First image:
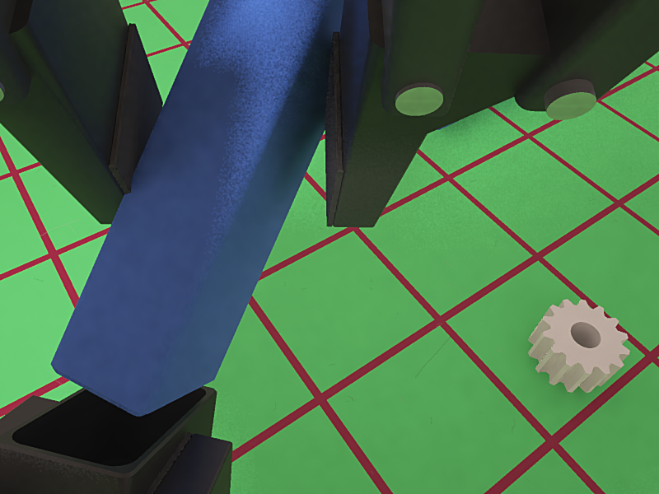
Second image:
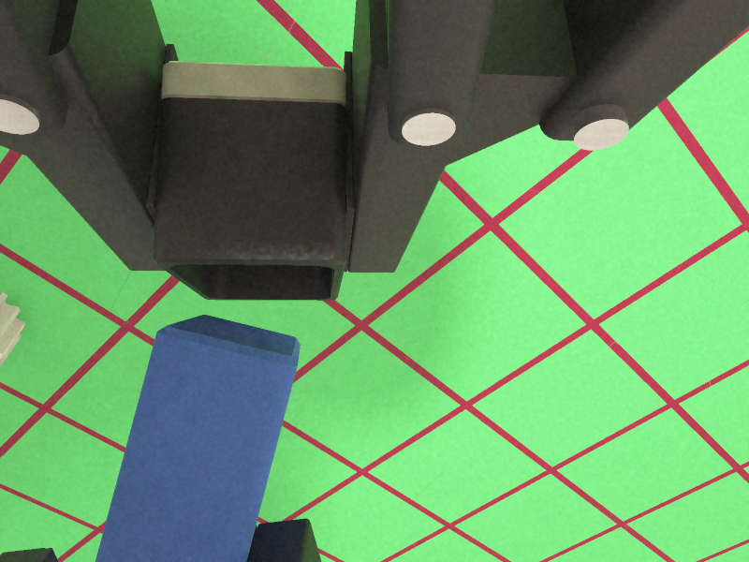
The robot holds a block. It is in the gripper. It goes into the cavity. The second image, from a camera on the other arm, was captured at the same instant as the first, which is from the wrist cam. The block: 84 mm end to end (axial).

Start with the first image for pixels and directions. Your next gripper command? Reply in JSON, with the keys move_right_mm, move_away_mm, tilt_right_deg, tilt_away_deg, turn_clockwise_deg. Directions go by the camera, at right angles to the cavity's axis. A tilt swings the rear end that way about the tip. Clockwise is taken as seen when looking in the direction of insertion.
{"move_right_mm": -2.4, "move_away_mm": 1.2, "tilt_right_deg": -16, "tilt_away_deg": -1, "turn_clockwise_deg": -2}
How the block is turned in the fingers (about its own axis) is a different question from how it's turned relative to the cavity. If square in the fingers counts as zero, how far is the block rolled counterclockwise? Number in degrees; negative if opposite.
-15
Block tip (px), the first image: (141, 376)
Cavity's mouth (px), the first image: (122, 410)
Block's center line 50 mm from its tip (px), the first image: (263, 97)
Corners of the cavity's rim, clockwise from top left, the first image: (1, 439), (119, 369), (211, 389), (125, 470)
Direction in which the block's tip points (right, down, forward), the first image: [-0.41, 0.91, 0.01]
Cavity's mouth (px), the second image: (262, 285)
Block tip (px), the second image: (241, 332)
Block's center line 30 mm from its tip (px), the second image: (184, 549)
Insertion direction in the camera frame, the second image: [-0.01, -0.99, 0.16]
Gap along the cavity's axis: 6 mm
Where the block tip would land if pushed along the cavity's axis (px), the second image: (243, 285)
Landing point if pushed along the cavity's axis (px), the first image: (137, 413)
